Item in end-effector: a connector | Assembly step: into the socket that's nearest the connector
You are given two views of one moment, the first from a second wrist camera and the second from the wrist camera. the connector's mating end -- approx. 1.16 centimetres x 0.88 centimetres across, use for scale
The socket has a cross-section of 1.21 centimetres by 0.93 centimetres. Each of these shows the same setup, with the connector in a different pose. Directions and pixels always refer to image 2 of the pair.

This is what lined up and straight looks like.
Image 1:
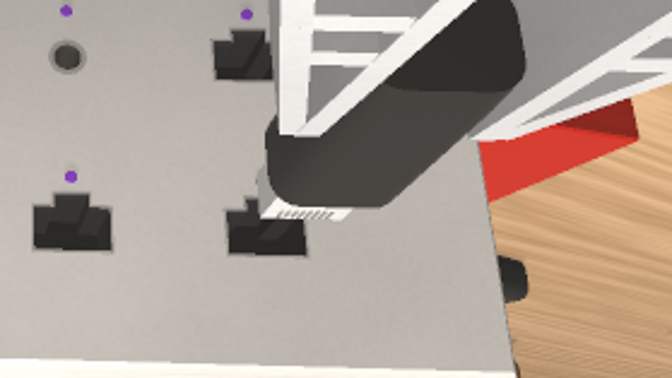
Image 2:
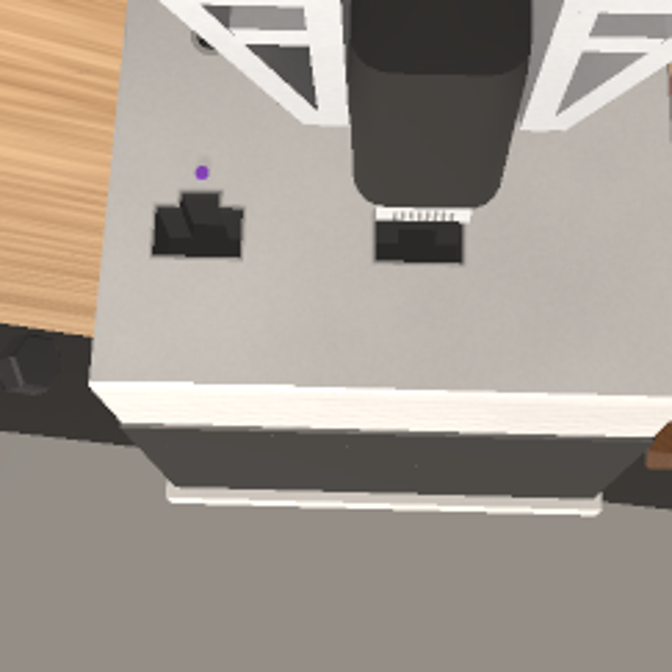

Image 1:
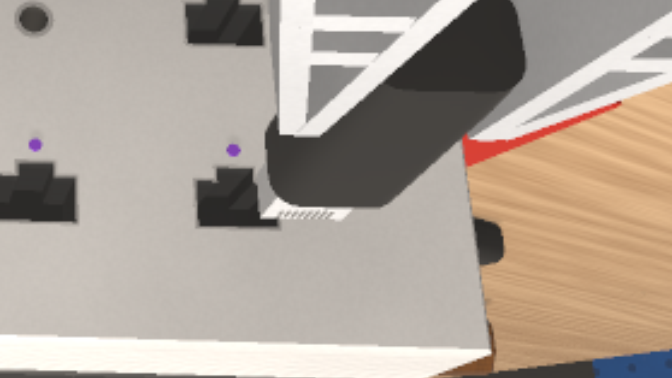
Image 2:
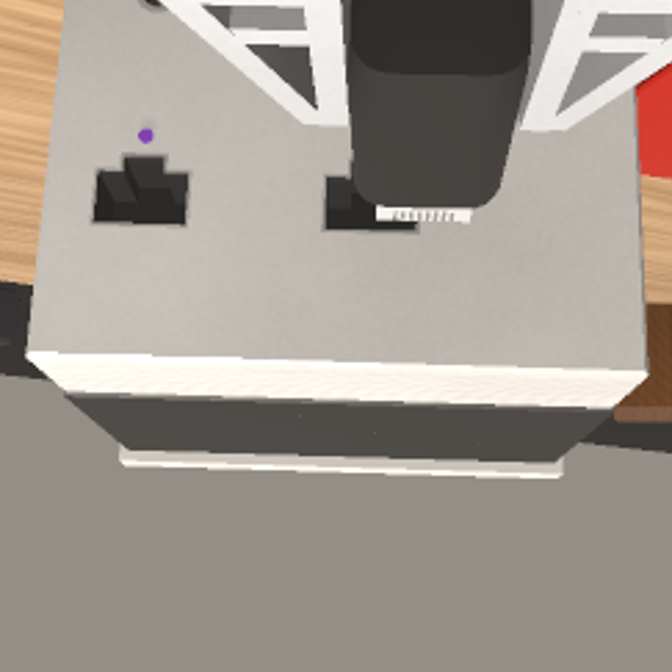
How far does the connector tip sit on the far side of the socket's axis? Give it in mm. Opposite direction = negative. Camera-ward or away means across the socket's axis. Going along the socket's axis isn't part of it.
-0.8
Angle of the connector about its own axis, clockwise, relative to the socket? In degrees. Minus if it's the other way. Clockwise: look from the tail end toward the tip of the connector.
0
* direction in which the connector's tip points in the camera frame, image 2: [0.01, 0.39, 0.92]

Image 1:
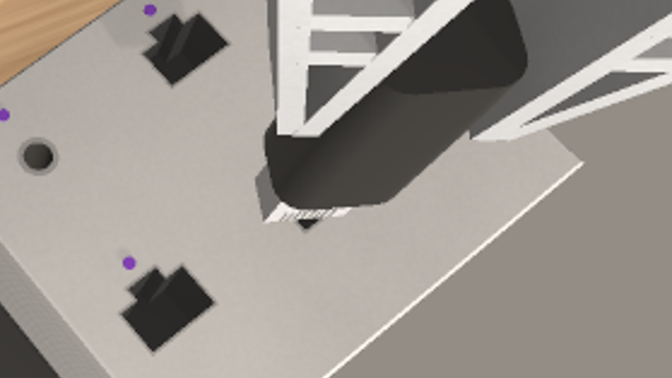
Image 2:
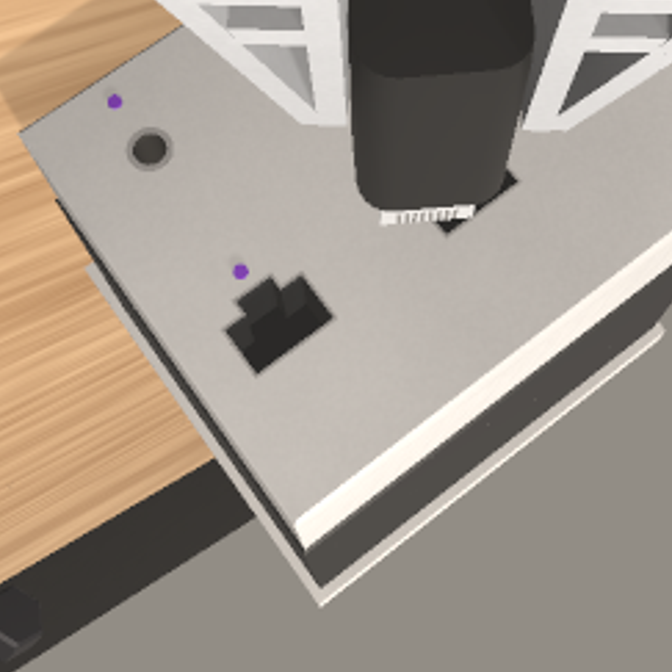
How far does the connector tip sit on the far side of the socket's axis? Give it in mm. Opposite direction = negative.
-5.0
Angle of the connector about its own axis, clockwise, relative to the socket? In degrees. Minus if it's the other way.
32
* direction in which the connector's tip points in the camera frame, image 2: [0.01, 0.39, 0.92]
